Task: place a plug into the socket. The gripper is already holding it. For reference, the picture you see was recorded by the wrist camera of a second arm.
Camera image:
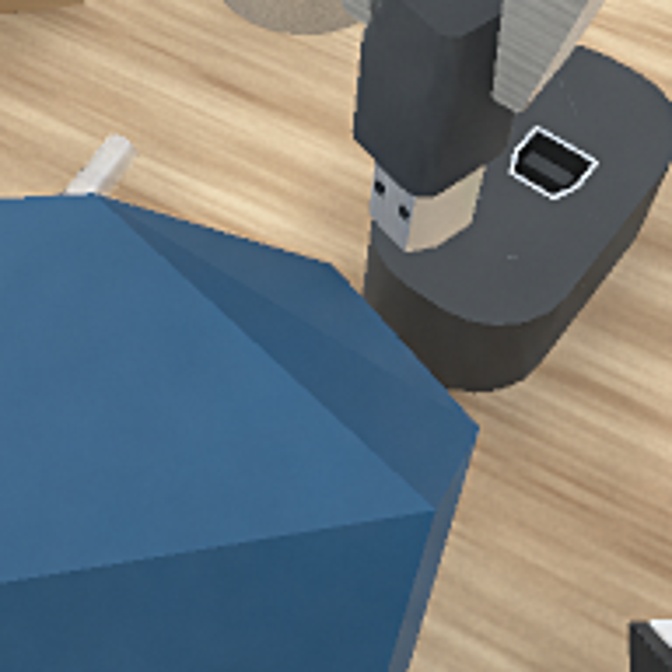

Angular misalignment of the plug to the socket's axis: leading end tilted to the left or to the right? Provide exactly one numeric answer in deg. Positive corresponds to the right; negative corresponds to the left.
0

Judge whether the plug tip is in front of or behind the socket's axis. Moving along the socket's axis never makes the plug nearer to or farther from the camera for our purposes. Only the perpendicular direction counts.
In front

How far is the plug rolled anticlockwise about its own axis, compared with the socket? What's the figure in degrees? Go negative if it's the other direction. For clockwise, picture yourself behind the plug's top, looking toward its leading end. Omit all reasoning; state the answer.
-14

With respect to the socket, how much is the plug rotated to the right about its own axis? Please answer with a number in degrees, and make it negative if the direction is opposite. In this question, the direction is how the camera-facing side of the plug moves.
-14
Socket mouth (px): [549, 164]
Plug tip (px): [415, 216]
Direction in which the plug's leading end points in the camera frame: [-0.03, 0.55, 0.83]
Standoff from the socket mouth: 25.7 mm
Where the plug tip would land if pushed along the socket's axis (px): [392, 342]
